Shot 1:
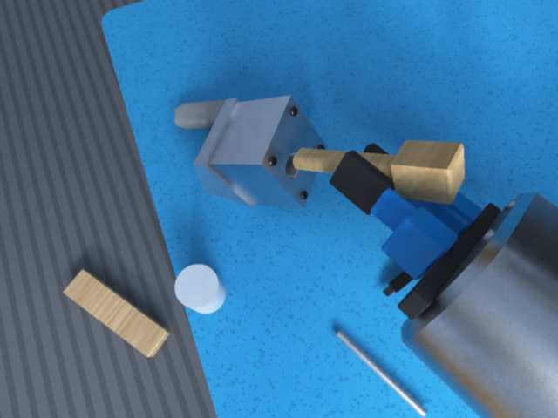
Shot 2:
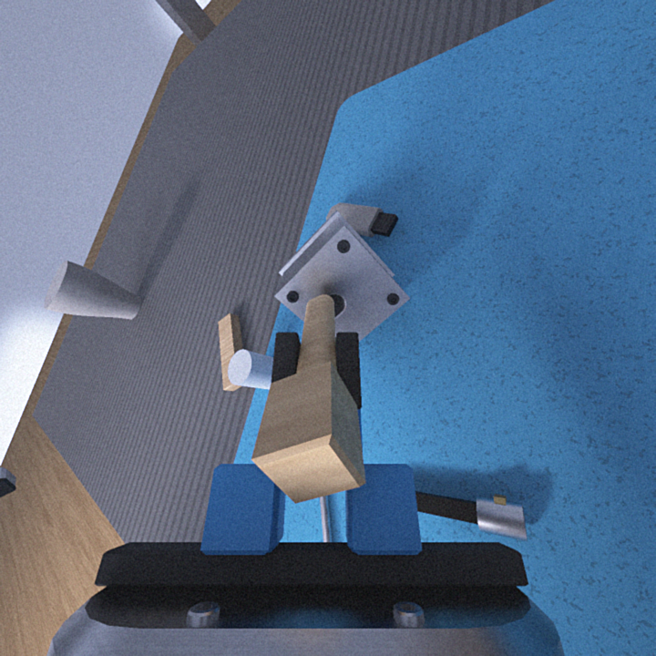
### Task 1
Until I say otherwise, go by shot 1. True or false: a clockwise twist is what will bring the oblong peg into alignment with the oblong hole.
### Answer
False

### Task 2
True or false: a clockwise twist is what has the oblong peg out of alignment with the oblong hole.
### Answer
True

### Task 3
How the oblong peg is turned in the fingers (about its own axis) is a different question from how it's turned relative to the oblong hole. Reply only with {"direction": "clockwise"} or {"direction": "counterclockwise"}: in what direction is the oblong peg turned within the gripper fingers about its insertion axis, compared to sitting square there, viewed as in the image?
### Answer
{"direction": "counterclockwise"}

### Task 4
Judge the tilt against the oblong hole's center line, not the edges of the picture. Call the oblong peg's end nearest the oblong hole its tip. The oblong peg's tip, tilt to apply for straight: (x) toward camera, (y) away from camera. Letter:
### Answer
x

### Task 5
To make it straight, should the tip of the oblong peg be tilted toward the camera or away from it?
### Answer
The tip should be tilted 2° toward the camera.

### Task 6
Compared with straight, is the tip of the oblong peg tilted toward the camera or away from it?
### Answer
The tip is tilted 2° away from the camera.

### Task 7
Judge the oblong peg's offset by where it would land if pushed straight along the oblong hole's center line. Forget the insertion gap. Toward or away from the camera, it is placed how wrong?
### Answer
Too much toward the camera

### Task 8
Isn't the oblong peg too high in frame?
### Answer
Yes

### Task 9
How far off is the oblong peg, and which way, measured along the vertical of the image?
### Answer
3 mm toward the top

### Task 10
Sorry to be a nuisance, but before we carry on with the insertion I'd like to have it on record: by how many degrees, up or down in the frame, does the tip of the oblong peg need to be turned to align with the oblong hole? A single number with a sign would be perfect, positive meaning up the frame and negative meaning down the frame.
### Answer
-5°
